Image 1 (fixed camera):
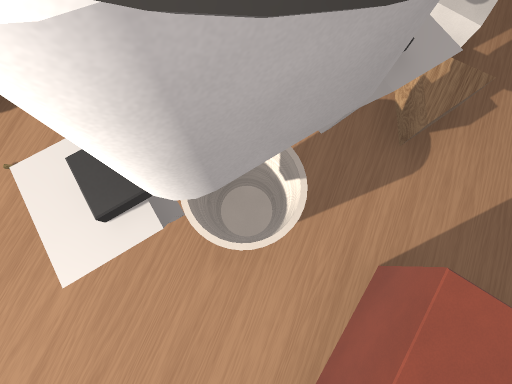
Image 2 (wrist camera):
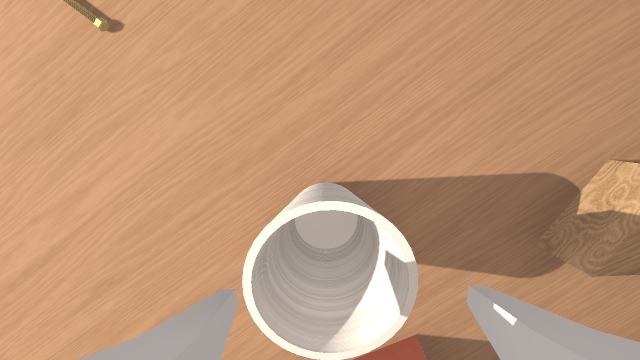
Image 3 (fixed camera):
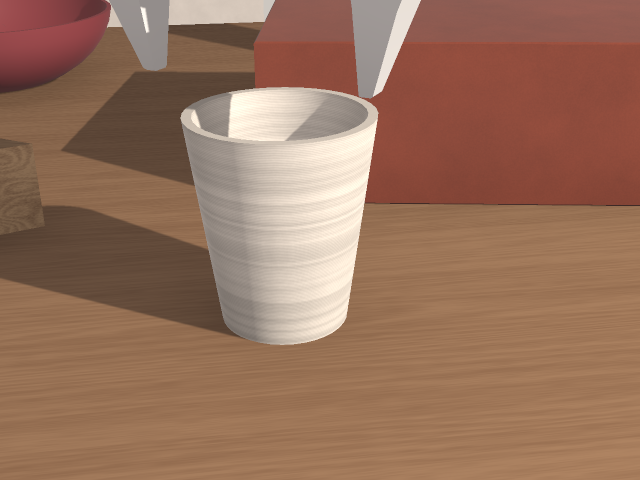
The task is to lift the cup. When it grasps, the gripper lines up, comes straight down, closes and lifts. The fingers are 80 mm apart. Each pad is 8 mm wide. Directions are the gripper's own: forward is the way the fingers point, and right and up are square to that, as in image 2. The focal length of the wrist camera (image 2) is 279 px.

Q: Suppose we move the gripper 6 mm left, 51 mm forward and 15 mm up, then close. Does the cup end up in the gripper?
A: Yes

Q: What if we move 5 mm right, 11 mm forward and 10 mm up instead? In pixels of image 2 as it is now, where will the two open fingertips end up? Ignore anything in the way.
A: (256, 257) and (467, 253)

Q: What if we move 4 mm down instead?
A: (237, 306) and (466, 303)

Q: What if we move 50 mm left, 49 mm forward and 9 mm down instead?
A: (170, 257) and (322, 254)

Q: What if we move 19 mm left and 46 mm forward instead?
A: (226, 242) and (383, 240)
